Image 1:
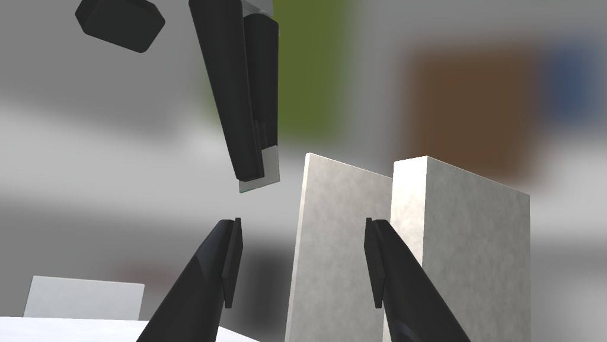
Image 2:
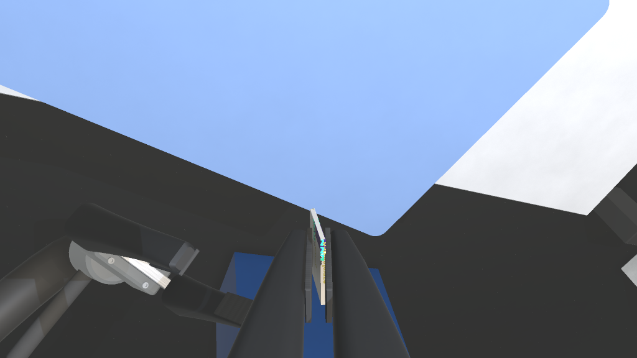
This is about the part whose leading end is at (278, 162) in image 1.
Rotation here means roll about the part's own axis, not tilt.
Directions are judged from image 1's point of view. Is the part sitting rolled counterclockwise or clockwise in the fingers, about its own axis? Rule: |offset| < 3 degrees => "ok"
clockwise
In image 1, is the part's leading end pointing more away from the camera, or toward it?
toward
